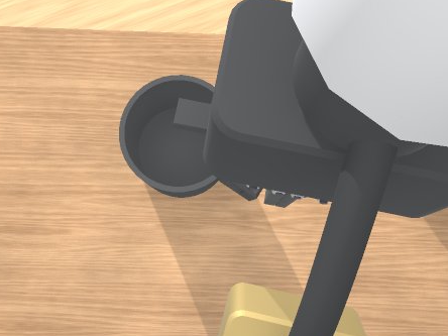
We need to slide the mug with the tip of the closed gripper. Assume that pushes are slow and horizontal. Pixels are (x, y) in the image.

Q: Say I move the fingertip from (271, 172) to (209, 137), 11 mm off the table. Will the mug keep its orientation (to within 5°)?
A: No
